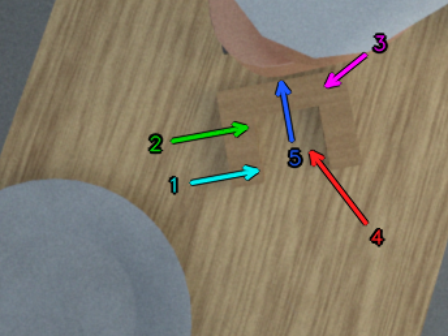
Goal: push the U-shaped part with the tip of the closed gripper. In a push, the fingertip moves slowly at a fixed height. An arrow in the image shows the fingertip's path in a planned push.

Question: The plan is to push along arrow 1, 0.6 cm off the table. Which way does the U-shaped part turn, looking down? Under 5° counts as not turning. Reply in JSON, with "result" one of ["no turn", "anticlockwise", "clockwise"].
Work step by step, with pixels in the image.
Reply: The push goes from (191, 182) to (256, 170).
In the image, it goes mostly right.
The center of mass is at (287, 119).
The push's line passes below the center of mass.
Pushing right, below the center of mass, turns it counterclockwise.
Answer: {"result": "anticlockwise"}
